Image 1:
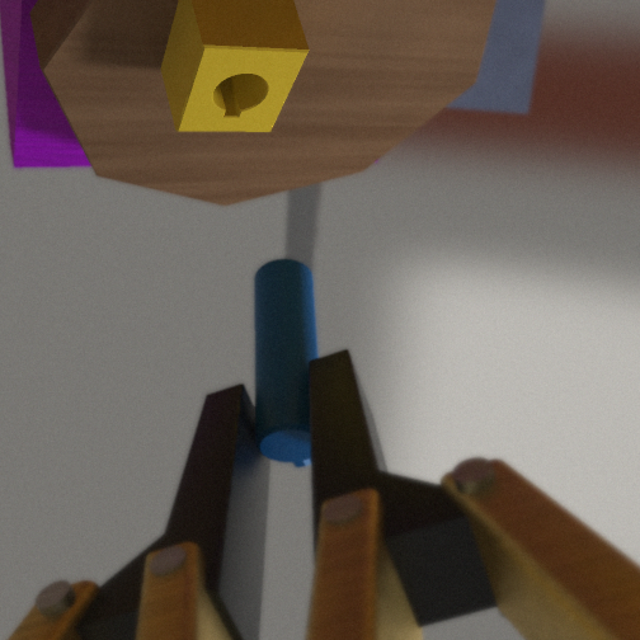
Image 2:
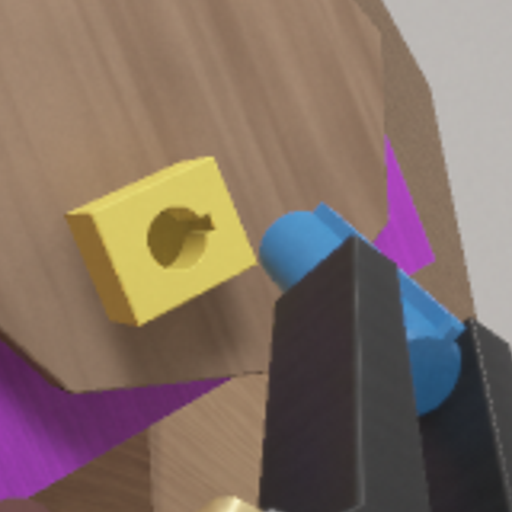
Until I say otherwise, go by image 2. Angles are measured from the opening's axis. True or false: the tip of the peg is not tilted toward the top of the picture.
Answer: False
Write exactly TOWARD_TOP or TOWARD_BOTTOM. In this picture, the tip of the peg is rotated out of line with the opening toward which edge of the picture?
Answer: TOWARD_TOP
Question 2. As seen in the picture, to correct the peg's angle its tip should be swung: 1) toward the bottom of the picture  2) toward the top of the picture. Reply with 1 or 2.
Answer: 1
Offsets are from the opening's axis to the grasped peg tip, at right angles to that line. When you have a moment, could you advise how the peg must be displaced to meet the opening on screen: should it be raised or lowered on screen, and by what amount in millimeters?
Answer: Raised, 1.4 mm
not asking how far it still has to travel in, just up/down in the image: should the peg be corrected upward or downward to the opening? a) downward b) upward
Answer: b
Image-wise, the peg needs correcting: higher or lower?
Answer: Higher
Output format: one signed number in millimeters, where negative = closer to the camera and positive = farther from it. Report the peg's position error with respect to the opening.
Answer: 0.7
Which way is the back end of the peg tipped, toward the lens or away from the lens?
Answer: Toward the lens
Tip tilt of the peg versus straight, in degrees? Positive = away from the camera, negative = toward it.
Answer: +6°
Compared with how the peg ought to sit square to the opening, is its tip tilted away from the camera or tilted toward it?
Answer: Away from the camera
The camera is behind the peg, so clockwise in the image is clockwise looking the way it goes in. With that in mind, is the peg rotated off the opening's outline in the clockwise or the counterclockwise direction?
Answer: It's rotated off in the counterclockwise direction.
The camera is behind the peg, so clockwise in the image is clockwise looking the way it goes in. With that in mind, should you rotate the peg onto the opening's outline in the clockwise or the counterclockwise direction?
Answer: Rotate it in the clockwise direction.
